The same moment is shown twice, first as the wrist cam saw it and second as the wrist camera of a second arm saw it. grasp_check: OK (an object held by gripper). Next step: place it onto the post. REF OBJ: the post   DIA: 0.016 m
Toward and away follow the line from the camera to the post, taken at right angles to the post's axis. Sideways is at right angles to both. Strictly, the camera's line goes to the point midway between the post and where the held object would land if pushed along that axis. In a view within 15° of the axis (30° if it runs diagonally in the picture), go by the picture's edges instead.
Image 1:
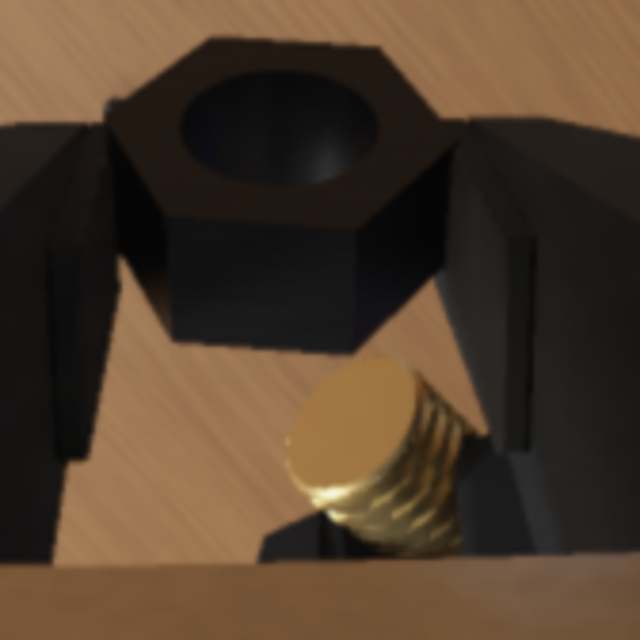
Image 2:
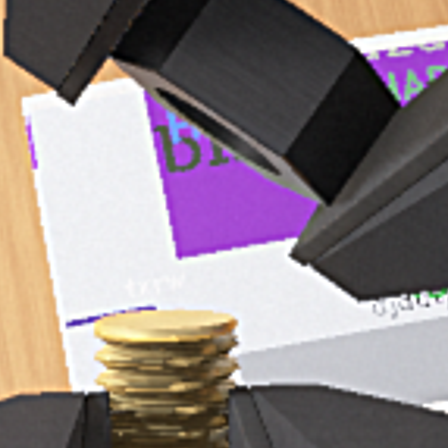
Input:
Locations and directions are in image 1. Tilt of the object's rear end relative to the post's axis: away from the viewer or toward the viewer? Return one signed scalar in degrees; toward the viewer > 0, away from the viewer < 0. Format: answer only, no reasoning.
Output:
16
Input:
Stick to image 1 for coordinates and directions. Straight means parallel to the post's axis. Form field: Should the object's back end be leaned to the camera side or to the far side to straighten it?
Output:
The back end should be leaned 16° to the far side.
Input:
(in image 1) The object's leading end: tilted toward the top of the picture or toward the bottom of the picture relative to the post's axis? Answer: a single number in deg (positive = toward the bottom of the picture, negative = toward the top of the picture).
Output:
33
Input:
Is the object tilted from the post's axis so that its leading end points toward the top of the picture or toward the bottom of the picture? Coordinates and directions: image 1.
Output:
down
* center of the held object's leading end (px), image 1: x=278, y=253
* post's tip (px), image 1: x=350, y=422
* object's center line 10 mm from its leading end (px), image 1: x=279, y=160
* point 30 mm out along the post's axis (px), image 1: x=147, y=238
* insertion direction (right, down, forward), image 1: [0.57, 0.55, 0.60]
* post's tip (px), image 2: x=165, y=318
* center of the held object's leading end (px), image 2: x=218, y=131
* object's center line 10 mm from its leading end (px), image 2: x=271, y=55
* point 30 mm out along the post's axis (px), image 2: x=158, y=35
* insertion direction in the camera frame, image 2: [0.02, 0.96, 0.27]
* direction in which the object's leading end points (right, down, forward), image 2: [-0.57, 0.82, 0.10]
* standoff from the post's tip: 20 mm
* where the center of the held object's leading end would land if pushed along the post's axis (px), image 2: x=221, y=313
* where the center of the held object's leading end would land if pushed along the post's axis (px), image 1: x=403, y=373
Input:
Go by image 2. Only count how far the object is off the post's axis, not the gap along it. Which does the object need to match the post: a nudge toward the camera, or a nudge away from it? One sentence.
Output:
It needs a nudge toward the camera.
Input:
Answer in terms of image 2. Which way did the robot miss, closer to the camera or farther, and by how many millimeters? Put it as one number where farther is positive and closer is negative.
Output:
+3 mm
